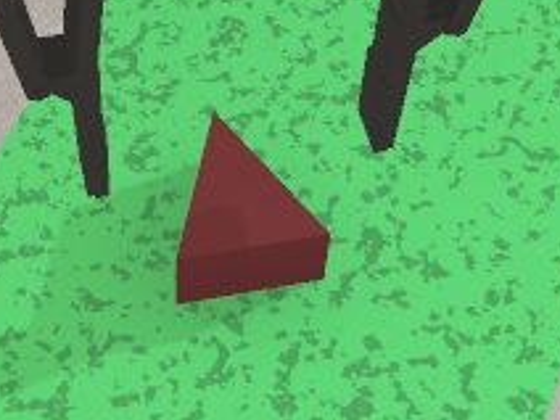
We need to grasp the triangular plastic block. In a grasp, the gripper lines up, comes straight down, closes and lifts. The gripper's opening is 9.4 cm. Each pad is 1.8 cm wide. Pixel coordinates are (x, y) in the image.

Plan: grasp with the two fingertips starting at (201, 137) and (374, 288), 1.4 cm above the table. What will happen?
It's held firmly, and lifts cleanly.
